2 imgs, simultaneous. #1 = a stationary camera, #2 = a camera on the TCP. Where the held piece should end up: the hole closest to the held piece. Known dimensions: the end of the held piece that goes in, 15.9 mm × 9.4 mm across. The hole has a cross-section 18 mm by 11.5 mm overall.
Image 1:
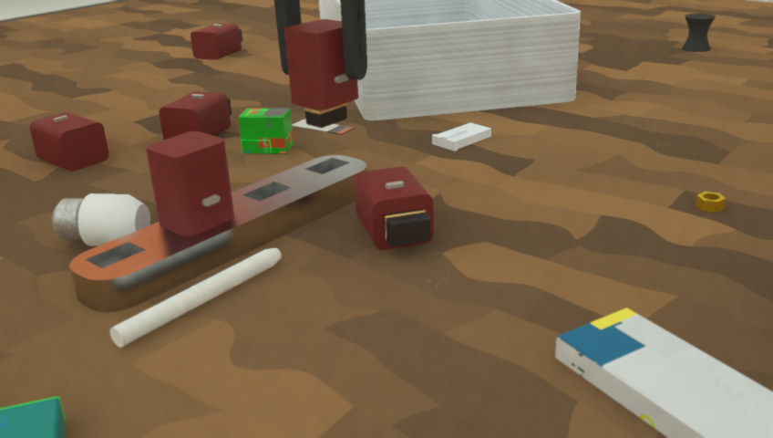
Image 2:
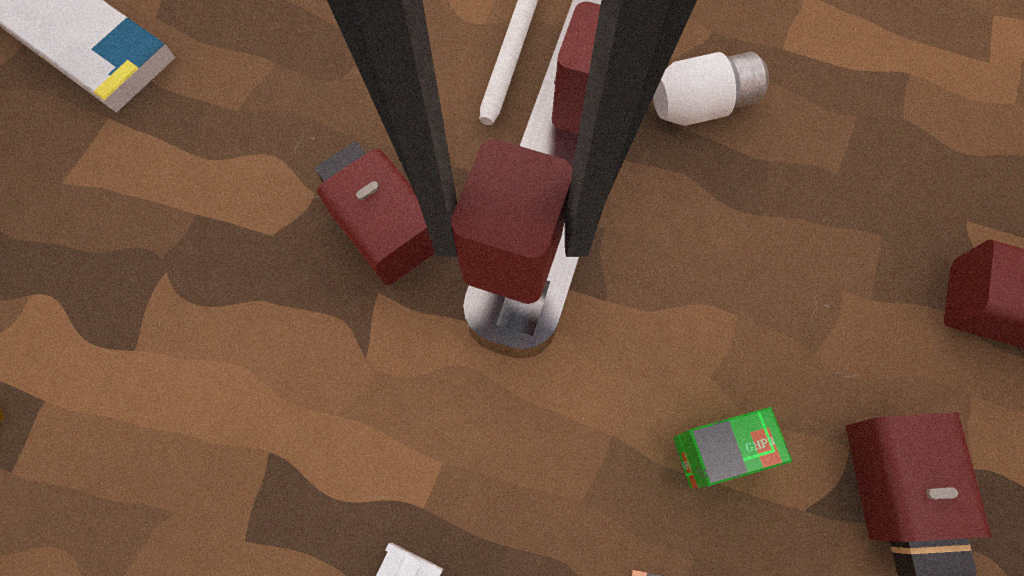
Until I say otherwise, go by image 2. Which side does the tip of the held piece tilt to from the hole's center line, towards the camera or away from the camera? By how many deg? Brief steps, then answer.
If it were straight, the held piece would be seen about 21° from end-on
It's seen about 21° from end-on
Its top leans 21 - 21 = 0°
Answer: 0 degrees

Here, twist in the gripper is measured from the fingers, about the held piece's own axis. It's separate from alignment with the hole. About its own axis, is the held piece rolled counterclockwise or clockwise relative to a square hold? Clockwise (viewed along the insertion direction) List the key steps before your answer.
Across its tip, its midline runs from (497, 260) to (528, 270)
Square in the fingers, that would run from (496, 265) to (529, 265)
So it's rolled about 19° clockwise
Answer: clockwise

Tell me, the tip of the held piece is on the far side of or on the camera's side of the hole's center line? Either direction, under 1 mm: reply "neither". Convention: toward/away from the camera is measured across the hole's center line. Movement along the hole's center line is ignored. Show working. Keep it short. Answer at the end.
Image 2: tip at (512, 265), hole at (523, 302)
Image 1: tip at (326, 121), hole at (327, 165)
Let g be the gap along the axis, d the offset away from image 2's camera, and s the offset to the right in image 2
s ≈ -3.4 mm
In image 2 it looks 9.8 mm out along the axis: 0.3 g + 0.95 d + 0.03 s = 9.8
In image 1 it looks 19.1 mm out along the axis: 0.94 g - 0.3 d + 0.18 s = 19.1
Solving: g = 22.1 mm, d = 3.5 mm
Answer: far side

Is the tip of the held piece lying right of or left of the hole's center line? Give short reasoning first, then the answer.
Tip at (512, 265), hole at (523, 302)
Gap along the axis ≈ 22.2 mm
Pushed straight in, it lands at (512, 291)
Its miss has a component of 11.3 px left
Scale that way ≈ 3.33 px/mm
Offset = 11.3 / 3.33 = 3.4 mm
Answer: left
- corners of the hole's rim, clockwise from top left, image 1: (304, 169), (332, 157), (350, 162), (322, 174)
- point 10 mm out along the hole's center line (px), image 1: (325, 144)
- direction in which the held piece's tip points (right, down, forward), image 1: [0.04, 0.91, 0.42]
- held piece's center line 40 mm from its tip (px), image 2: (512, 199)
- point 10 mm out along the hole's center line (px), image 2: (524, 292)
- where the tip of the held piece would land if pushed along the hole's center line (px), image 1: (330, 169)
